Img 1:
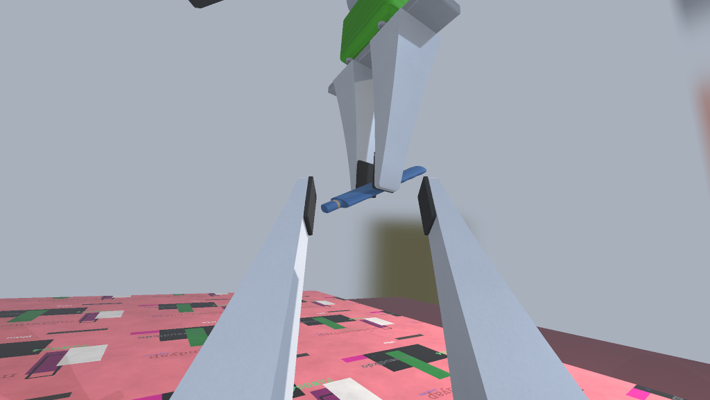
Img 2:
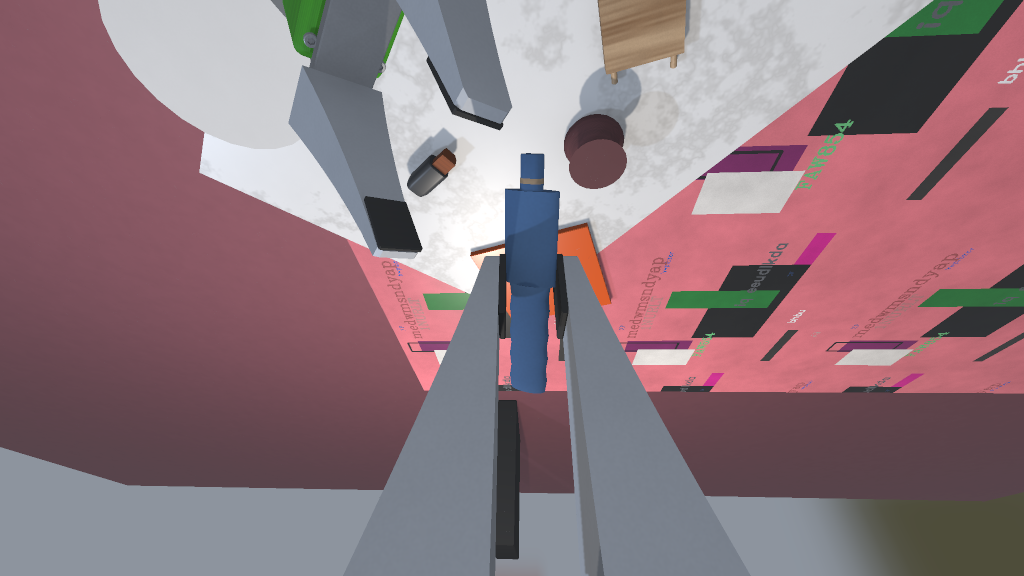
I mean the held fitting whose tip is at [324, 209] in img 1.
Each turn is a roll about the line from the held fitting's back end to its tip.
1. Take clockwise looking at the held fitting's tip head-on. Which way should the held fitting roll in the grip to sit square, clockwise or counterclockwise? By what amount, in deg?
20° counterclockwise
